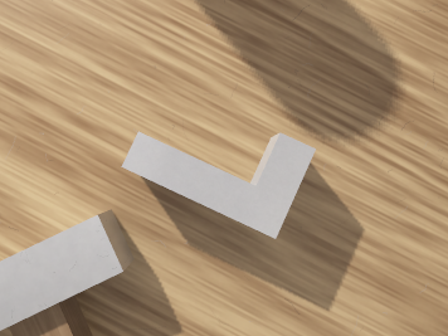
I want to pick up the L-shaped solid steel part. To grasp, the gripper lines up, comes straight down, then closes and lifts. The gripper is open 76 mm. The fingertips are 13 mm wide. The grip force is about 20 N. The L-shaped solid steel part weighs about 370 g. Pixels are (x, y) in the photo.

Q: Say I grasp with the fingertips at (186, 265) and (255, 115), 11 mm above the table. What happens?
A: It's held firmly, and lifts cleanly.
